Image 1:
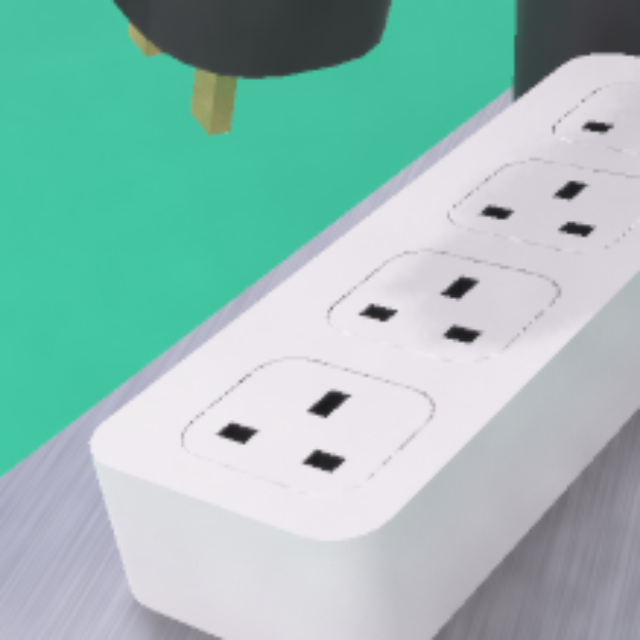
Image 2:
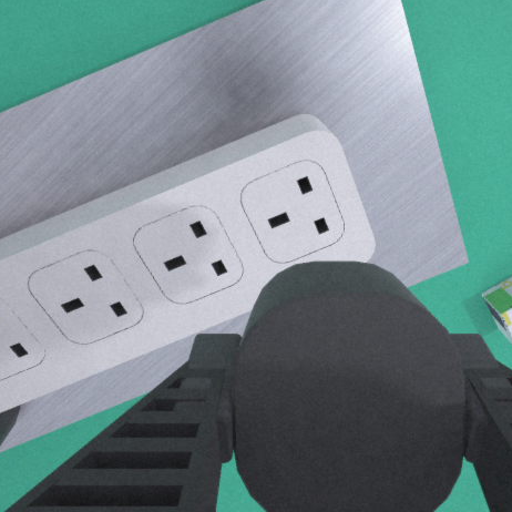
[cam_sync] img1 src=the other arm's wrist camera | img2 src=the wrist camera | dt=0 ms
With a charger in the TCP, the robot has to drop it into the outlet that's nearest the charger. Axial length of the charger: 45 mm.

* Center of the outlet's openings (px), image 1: (307, 422)
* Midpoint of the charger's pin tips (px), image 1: (226, 75)
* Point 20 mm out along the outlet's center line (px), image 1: (294, 335)
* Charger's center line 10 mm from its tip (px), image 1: (233, 20)
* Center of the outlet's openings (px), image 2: (294, 214)
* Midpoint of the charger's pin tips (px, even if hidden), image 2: (330, 326)
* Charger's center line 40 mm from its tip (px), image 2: (345, 401)
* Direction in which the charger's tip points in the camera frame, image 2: [0.03, -0.01, 1.00]
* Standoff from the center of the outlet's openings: 68.5 mm
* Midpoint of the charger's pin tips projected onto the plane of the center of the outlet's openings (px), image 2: (298, 225)
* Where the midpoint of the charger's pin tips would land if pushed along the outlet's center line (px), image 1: (284, 414)

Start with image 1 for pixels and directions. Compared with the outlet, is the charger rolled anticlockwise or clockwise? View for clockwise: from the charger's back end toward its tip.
Clockwise

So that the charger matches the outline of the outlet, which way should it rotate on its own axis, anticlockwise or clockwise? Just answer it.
Anticlockwise

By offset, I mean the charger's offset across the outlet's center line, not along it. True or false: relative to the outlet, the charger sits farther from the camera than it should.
True

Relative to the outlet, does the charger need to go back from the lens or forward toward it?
Forward toward the lens, 4.1 mm.

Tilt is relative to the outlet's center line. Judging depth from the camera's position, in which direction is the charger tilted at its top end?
Toward the camera's position

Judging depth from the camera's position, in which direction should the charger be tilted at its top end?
Away from the camera's position

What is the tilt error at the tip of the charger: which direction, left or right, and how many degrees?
Left, 15.8°

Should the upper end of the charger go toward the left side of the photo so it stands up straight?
Yes
